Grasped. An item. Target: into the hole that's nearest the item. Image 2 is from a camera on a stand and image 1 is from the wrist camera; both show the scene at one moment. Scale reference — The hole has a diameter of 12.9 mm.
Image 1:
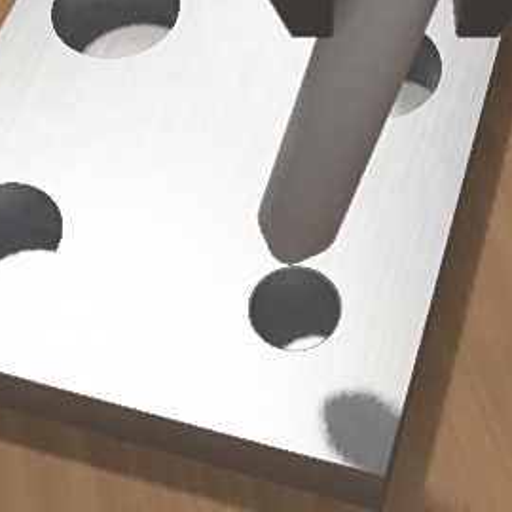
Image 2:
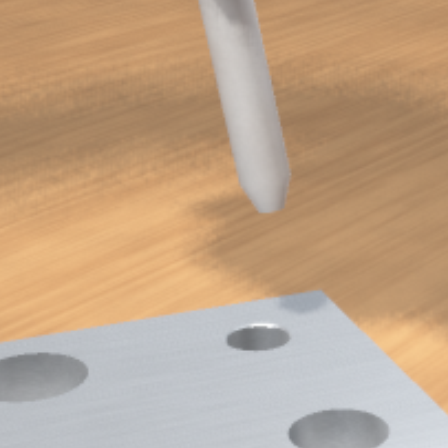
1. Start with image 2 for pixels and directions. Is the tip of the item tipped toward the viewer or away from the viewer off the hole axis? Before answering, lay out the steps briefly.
If it were straight, the item would be seen about 71° from end-on
It's seen about 81° from end-on
Its upper end leans 81 - 71 = 10° away from the viewer, so its tip points toward the viewer
Answer: toward
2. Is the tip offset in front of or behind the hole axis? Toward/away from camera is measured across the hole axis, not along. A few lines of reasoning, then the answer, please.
Image 2: tip at (271, 209), hole at (258, 336)
Image 1: tip at (288, 247), hole at (294, 307)
Let g be the gap along the axis, d the offset away from image 2's camera, and s the offset to the right in image 2
s ≈ 4.1 mm
In image 2 it looks 24.6 mm out along the axis: 0.92 g + 0.4 d = 24.6
In image 1 it looks -0.4 mm across the axis (right is positive): 0.79 d - 0.61 s = -0.4
Solving: g = 25.6 mm, d = 2.7 mm
Answer: behind
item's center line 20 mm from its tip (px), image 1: (323, 155)
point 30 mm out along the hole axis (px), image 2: (249, 194)
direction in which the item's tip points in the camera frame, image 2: [0.18, 0.94, 0.30]
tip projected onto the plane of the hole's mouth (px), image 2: (277, 330)
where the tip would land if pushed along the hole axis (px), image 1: (293, 338)
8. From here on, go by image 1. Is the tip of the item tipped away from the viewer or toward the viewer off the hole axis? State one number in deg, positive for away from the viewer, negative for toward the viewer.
-1
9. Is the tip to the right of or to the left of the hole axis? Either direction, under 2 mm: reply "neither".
neither
